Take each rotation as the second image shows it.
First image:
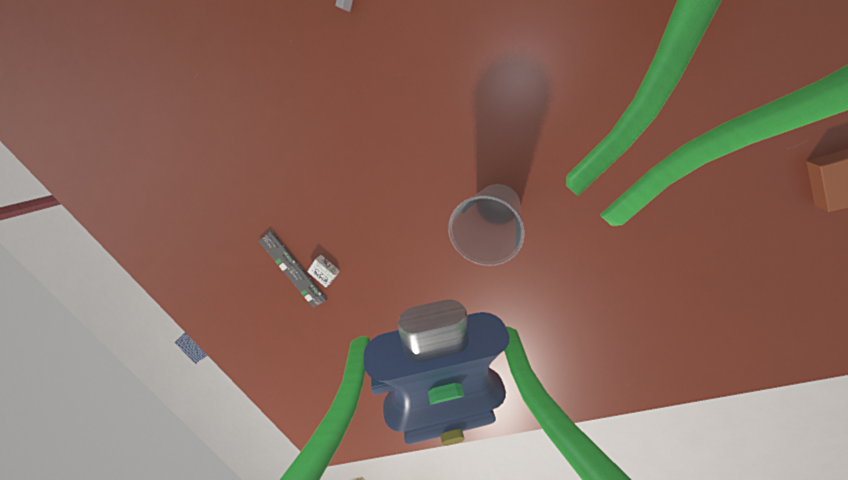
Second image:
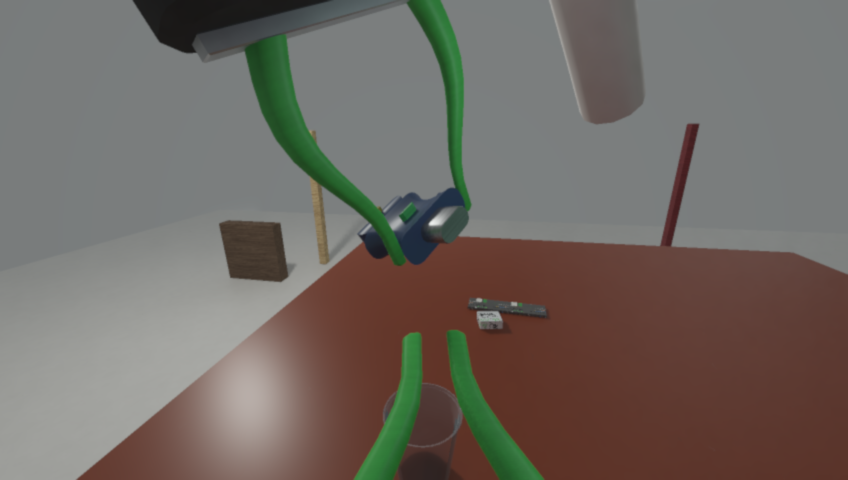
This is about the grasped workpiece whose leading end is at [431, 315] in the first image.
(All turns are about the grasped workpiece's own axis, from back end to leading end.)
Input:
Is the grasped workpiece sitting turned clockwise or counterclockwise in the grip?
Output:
counterclockwise

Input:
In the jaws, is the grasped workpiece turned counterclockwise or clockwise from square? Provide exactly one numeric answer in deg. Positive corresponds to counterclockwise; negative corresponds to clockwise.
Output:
8
